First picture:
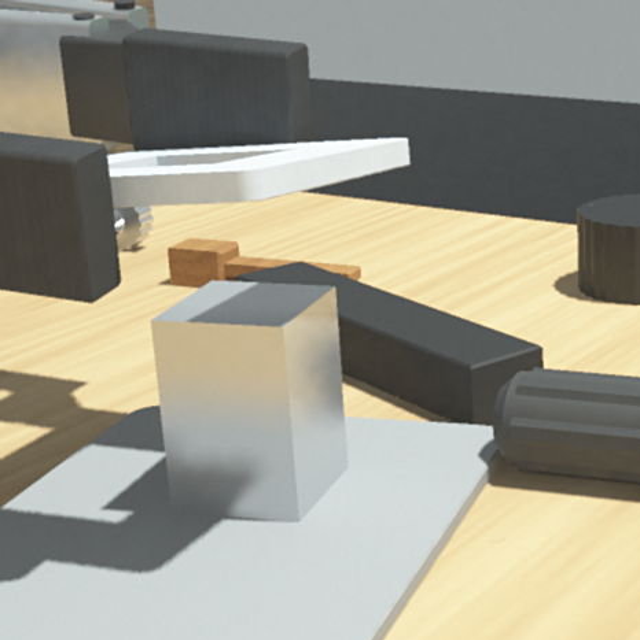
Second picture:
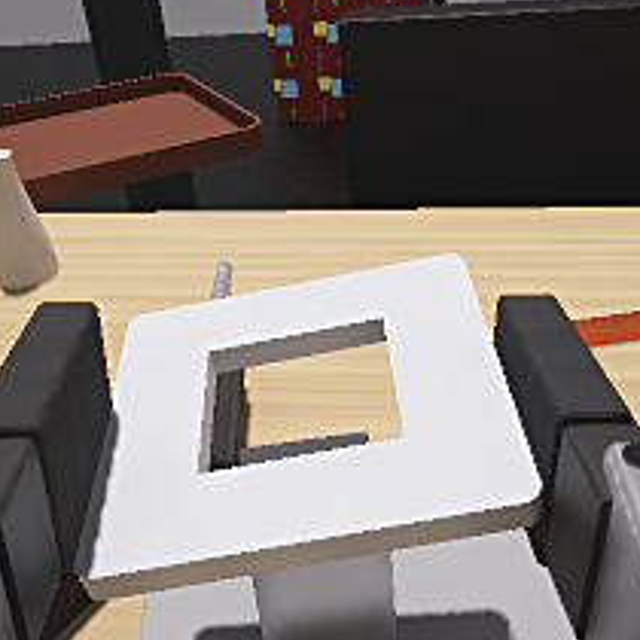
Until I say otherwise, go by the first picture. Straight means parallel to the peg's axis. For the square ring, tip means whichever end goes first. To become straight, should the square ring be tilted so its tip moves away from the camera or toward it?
It should be tilted so its tip moves away from the camera.
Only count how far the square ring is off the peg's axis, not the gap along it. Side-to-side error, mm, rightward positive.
-8.4 mm
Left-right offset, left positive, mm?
8.4 mm
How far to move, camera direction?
3.8 mm toward the camera.
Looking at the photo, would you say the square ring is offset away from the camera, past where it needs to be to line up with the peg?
Yes
